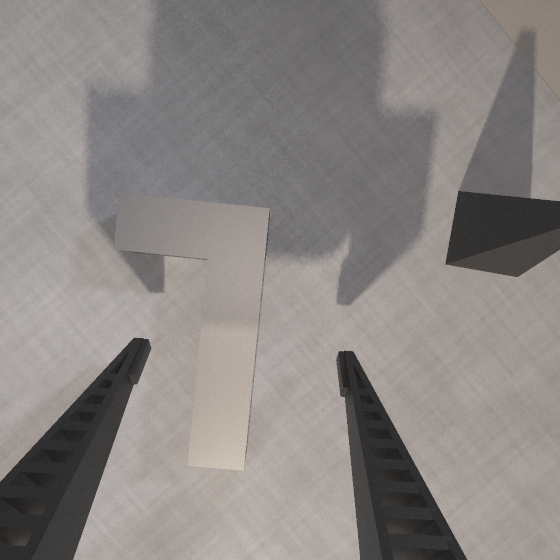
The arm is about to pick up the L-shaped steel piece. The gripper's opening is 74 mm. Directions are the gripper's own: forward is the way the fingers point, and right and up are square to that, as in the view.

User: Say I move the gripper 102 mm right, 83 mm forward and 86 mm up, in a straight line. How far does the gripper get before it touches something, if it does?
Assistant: About 31 mm

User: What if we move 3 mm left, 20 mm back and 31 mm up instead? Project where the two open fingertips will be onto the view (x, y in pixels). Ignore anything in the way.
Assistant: (96, 329) and (351, 345)
